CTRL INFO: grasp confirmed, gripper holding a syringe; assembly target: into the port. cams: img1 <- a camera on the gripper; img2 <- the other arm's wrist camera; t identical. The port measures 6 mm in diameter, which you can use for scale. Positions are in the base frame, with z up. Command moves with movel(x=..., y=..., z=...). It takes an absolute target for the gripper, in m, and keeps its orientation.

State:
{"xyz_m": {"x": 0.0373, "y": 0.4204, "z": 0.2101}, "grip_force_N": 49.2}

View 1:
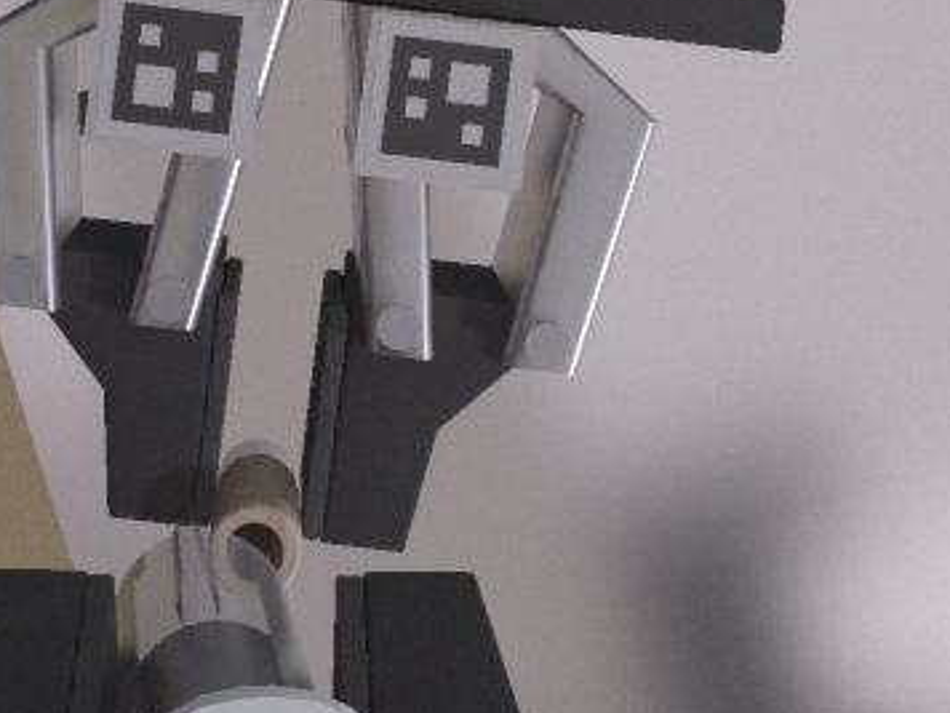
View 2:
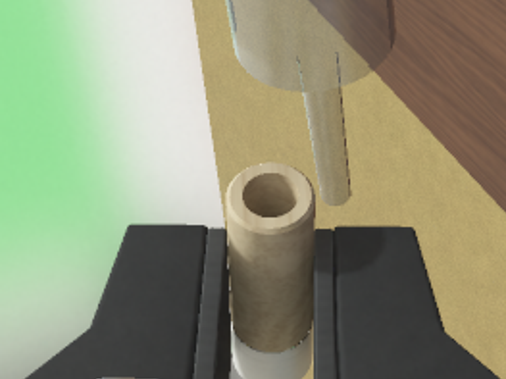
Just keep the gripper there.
movel(x=0.0373, y=0.4204, z=0.2101)
